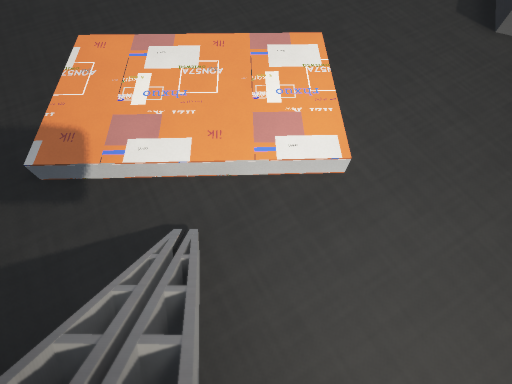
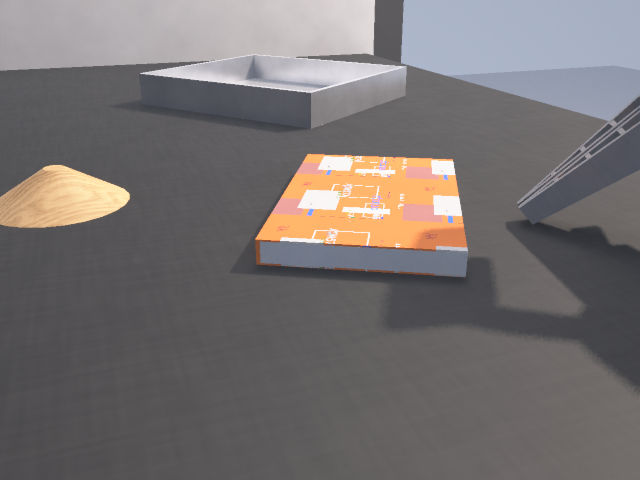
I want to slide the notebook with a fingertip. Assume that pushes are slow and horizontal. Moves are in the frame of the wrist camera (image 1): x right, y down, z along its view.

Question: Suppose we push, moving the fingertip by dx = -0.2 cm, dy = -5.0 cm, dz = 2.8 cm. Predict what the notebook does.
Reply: It slides along with almost no turn.

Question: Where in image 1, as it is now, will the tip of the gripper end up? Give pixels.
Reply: (195, 137)
